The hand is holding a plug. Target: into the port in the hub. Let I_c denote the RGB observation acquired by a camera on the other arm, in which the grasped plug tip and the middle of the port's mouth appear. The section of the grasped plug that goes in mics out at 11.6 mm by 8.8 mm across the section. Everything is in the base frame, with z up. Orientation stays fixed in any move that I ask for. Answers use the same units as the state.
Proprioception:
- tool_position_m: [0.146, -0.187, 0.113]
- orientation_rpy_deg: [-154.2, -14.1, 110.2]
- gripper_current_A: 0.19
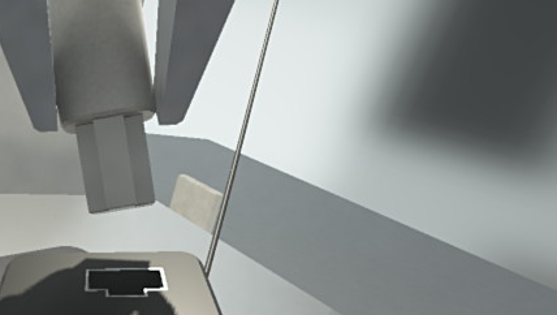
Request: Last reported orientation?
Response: [-154.2, -14.1, 110.2]
